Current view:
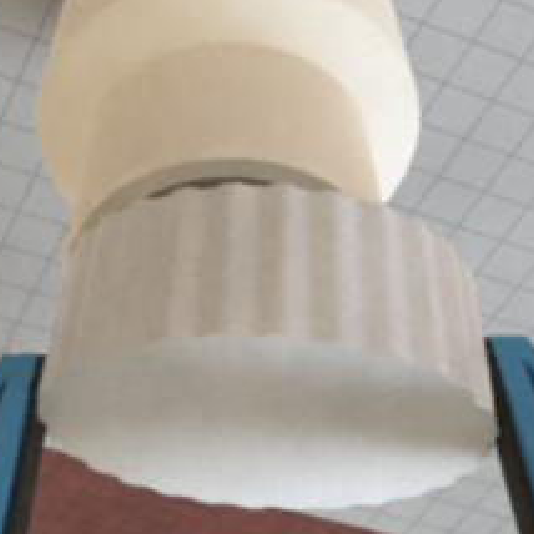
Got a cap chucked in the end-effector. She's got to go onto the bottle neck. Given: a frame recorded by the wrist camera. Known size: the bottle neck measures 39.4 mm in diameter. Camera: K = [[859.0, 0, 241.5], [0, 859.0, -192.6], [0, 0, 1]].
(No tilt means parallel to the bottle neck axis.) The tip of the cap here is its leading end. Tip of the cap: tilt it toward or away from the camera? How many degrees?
Away, 13°
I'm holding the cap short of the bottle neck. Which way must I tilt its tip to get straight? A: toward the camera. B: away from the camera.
B
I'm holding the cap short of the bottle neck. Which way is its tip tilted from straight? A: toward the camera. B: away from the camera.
A
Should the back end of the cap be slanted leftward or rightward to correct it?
It should be slanted rightward.
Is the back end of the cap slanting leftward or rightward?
It slants leftward.
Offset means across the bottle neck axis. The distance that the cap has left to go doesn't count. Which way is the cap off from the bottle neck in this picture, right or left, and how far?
Right, 5 mm
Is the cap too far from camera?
No
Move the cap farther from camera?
Yes
